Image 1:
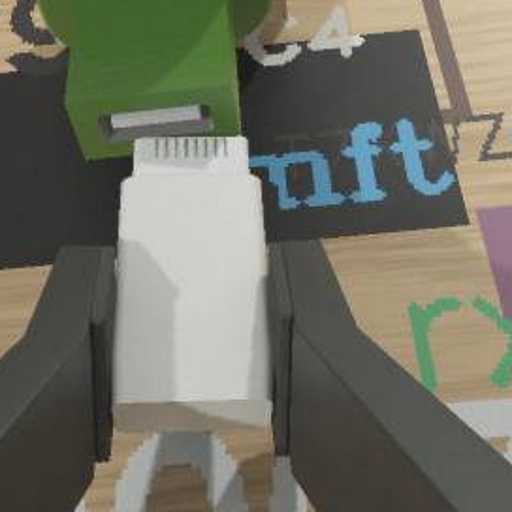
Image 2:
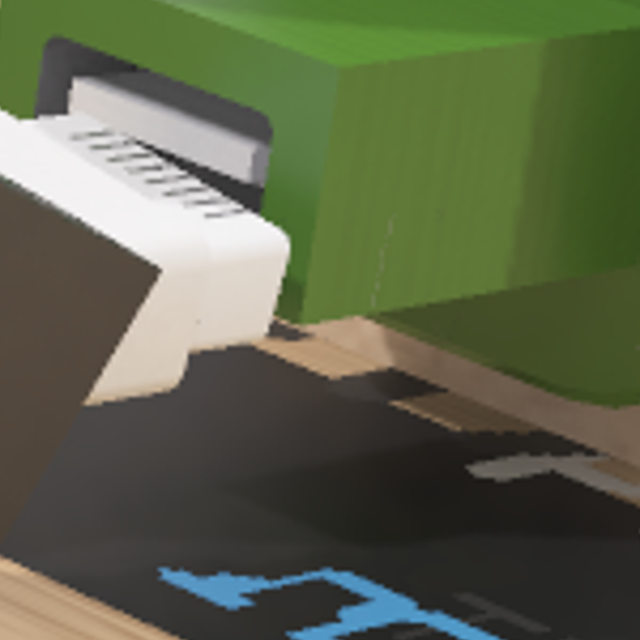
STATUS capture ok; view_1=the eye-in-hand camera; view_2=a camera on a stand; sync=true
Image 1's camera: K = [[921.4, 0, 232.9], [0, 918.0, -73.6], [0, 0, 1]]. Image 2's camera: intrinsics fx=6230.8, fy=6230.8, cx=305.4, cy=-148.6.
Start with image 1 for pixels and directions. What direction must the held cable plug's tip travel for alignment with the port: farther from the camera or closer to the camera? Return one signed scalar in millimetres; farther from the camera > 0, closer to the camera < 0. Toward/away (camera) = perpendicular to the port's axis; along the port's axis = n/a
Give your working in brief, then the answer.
Image 1: tip at [191, 149], port at [155, 123]
Image 2: tip at [170, 225], port at [150, 132]
Let g be the gap along the axis, d the offset away from image 1's camera, and s the offset to the right in image 1
s ≈ 5.6 mm
In image 1 it looks 4.0 mm out along the axis: 0.79 g + 0.61 d - 0.01 s = 4.0
In image 2 it looks 5.3 mm across the axis (down is positive): 0.86 d + 0.51 s = 5.3
Solving: g = 2.9 mm, d = 2.8 mm
Final answer: -2.8

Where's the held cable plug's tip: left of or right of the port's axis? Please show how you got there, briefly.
Tip at [191, 149], port at [155, 123]
Gap along the axis ≈ 2.9 mm
Pushed straight in, it lands at [190, 134]
Its miss has a component of 35.0 px right
Scale that way ≈ 6.27 px/mm
Offset = 35.0 / 6.27 = 5.6 mm
Final answer: Right

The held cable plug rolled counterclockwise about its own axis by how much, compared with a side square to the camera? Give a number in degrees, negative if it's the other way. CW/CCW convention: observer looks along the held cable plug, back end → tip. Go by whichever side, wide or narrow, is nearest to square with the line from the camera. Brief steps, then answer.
Across its tip, its midline runs from [135, 150] to [246, 148]
Square to the camera, that would run from [135, 150] to [246, 148]
So it's rolled about 0°
Final answer: 0

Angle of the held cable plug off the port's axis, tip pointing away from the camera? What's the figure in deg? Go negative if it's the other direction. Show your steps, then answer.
If it were straight, the held cable plug would be seen about 54° from end-on
It's seen about 54° from end-on
Its back end leans 54 - 54 = 0°
Final answer: 0

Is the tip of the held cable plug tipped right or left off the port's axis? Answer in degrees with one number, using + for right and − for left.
1

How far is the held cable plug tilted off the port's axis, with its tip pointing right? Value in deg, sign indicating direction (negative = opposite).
1

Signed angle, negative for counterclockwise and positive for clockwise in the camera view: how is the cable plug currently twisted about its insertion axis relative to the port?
8°

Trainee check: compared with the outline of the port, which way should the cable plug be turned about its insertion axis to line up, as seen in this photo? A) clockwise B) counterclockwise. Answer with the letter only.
B
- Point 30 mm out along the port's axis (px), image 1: [152, 304]
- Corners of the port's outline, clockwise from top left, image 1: [95, 116], [208, 103], [214, 130], [104, 142]
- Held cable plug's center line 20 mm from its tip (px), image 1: [191, 265]
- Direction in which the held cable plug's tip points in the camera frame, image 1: [-0.04, -0.65, 0.76]
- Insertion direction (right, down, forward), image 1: [-0.05, -0.65, 0.76]
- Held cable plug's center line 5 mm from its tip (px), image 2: [108, 234]
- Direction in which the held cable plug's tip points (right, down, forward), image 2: [0.67, -0.06, 0.74]
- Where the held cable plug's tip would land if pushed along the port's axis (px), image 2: [206, 219]
